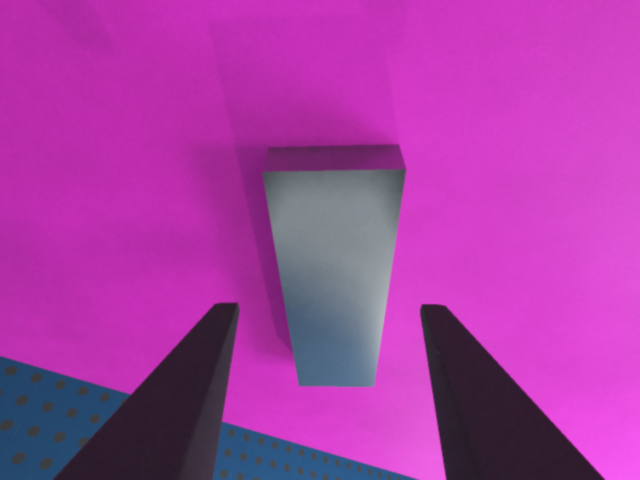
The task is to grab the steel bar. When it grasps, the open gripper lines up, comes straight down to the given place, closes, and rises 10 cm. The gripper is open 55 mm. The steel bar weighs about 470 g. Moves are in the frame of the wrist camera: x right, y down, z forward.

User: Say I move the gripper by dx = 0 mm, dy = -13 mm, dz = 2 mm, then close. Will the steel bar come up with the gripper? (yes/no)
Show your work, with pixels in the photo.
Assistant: Open fingertips: [241, 262] and [419, 263]
Their height above the table: 17 mm
Way in: clear.
Between the pads: nothing. They close 3 mm short of it.
Answer: no
